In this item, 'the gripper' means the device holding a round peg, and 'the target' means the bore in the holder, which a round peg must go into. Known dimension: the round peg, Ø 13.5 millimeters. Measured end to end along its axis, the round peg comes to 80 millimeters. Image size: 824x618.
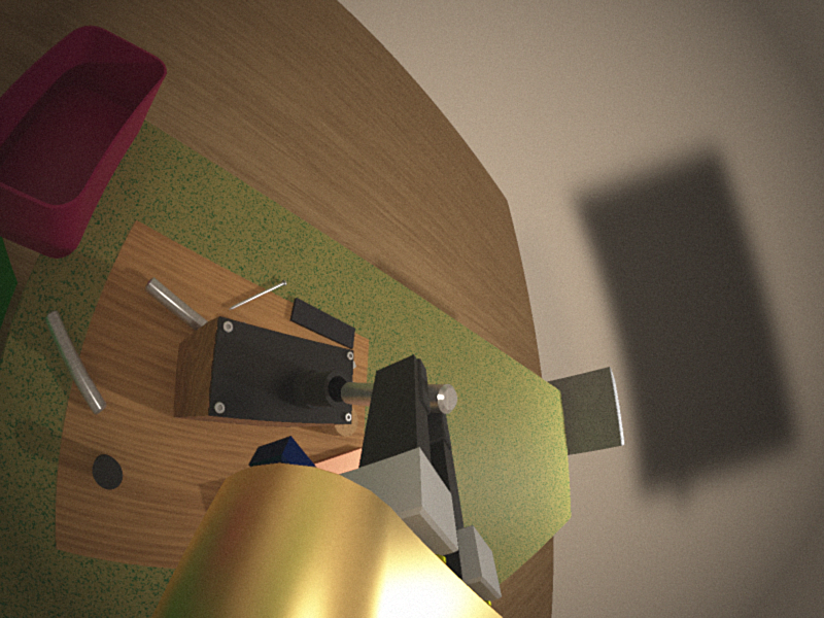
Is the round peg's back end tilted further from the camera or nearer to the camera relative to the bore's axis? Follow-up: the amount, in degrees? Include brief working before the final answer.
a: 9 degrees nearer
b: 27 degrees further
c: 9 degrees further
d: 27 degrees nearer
Tip at [348, 392]
50 mm back along its center line: [404, 396]
If it were straight, that would be at [413, 390]
The difference has a component of 8.9 px nearer to the camera
At about 1.17 px/mm, that's 8.9 / 1.17 = 7.6 mm
Its back end leans asin(7.6 / 50) = 9° that way, so its tip points further from the camera
Answer: a
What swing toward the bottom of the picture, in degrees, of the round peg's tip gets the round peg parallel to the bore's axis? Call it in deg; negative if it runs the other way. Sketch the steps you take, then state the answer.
Tip at [348, 392]
50 mm back along its center line: [404, 396]
If it were straight, that would be at [413, 390]
The difference has a component of 5.7 px toward the bottom of the picture
At about 1.92 px/mm, that's 5.7 / 1.92 = 3.0 mm
Its back end leans asin(3.0 / 50) = 3° that way, so its tip points toward the top of the picture
Answer: +3
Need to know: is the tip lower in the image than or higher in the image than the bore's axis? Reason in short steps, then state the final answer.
Tip at [348, 392], bore at [338, 389]
Gap along the axis ≈ 6.2 mm
Pushed straight in, it lands at [341, 393]
Its miss has a component of 4.1 px toward the bottom of the picture
Scale that way ≈ 1.58 px/mm
Offset = 4.1 / 1.58 = 2.6 mm
Answer: lower
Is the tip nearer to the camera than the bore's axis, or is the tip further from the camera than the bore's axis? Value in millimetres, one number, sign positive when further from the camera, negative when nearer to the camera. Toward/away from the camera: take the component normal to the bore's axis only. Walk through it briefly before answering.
Tip at [348, 392], bore at [338, 389]
Gap along the axis ≈ 6.2 mm
Pushed straight in, it lands at [341, 393]
Its miss has a component of 3.2 px further from the camera
Scale that way ≈ 1.18 px/mm
Offset = 3.2 / 1.18 = 2.7 mm
Answer: +2.7
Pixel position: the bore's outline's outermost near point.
[328, 389]
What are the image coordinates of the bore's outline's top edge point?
[337, 375]
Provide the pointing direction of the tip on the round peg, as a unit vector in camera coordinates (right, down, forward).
[-0.71, 0.15, 0.69]
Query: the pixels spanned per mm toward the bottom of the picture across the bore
1.6
